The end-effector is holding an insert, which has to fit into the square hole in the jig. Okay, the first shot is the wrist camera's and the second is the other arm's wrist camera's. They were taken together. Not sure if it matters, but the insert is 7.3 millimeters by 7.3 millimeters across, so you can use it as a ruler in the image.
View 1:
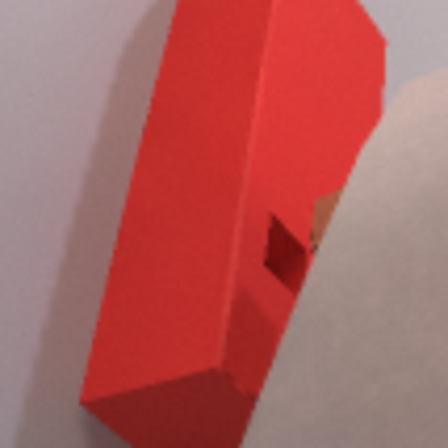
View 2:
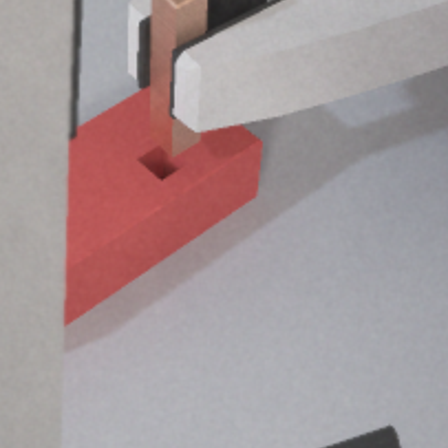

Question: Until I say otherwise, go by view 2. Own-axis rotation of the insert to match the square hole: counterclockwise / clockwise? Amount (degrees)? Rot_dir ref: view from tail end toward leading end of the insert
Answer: counterclockwise, 4°

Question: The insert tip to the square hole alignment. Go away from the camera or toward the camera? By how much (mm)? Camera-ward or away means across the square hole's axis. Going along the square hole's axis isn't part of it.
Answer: toward, 0.3 mm

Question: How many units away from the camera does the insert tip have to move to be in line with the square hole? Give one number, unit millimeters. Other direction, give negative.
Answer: -0.3

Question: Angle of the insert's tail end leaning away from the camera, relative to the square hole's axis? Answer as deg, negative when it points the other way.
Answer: -5

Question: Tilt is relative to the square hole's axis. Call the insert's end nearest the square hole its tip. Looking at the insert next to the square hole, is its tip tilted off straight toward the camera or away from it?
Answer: Its tip is tilted off away from the camera.

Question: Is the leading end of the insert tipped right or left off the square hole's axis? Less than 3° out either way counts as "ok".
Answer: ok
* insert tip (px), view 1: (328, 247)
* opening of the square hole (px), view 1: (286, 258)
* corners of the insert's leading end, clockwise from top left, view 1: (312, 208), (345, 245), (344, 287), (309, 250)
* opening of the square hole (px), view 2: (162, 161)
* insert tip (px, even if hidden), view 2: (174, 139)
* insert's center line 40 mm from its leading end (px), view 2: (179, 2)
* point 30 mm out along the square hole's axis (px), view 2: (167, 53)
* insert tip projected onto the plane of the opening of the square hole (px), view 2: (173, 160)
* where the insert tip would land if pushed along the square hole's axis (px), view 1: (278, 264)

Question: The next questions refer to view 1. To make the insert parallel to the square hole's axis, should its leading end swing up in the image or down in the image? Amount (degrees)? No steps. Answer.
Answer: up, 5°
